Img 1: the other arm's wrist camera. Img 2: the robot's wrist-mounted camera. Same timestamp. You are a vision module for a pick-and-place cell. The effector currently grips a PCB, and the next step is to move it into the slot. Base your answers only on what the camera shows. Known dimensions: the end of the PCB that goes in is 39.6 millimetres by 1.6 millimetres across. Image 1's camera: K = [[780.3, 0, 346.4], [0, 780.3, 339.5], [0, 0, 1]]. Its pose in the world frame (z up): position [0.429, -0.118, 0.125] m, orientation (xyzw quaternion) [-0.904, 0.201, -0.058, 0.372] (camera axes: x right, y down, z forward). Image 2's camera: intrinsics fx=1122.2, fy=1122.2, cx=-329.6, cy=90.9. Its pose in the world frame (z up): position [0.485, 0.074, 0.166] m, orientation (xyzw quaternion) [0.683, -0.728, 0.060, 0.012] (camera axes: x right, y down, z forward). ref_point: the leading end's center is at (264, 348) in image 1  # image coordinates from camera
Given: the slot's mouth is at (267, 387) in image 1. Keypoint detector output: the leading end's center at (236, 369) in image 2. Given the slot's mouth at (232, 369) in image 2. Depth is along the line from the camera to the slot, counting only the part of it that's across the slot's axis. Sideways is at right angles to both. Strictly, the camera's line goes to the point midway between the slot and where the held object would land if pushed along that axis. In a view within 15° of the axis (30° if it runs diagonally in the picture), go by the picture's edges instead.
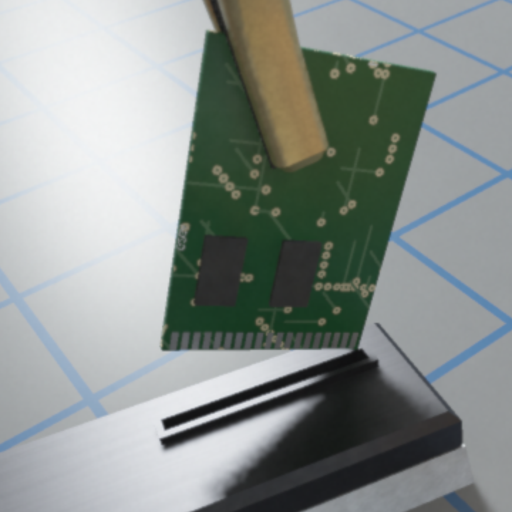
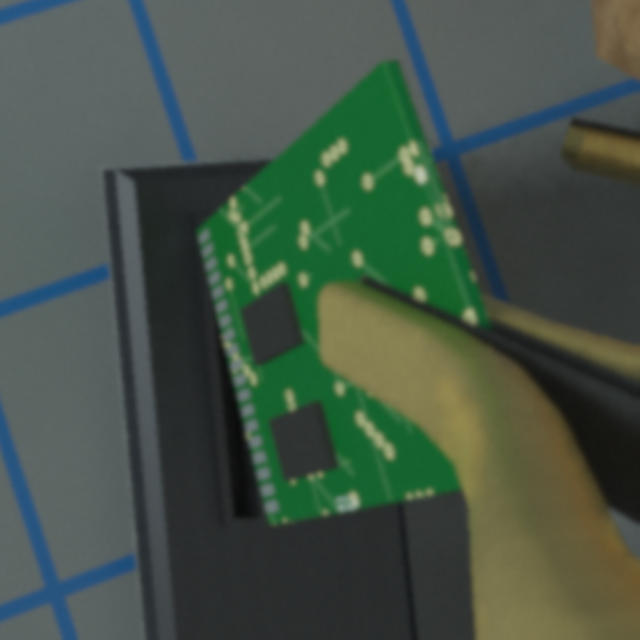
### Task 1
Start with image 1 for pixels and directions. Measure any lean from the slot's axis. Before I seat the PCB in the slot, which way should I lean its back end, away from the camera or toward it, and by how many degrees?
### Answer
Toward the camera, by 4 degrees.
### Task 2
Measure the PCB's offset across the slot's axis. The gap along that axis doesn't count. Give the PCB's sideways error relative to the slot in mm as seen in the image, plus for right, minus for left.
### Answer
+1 mm
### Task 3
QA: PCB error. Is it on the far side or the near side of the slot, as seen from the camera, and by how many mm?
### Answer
Far side, 3 mm
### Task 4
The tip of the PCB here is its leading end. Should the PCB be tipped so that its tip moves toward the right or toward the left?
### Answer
Its tip should move toward the right.
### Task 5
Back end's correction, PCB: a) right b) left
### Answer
b
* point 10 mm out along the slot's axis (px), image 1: (258, 346)
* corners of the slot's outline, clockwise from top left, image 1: (160, 419), (362, 347), (369, 357), (164, 431)
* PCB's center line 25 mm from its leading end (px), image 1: (291, 227)
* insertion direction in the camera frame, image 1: [0.11, 0.80, 0.59]
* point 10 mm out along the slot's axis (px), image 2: (264, 383)
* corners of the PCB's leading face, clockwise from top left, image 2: (196, 231), (207, 231), (281, 523), (268, 523)
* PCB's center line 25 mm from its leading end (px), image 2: (316, 326)
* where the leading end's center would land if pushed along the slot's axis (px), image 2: (214, 359)
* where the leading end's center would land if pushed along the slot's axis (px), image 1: (271, 378)
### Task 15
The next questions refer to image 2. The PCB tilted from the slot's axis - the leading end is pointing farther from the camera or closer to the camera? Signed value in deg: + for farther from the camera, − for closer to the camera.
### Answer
10
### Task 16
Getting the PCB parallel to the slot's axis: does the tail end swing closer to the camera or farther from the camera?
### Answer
farther
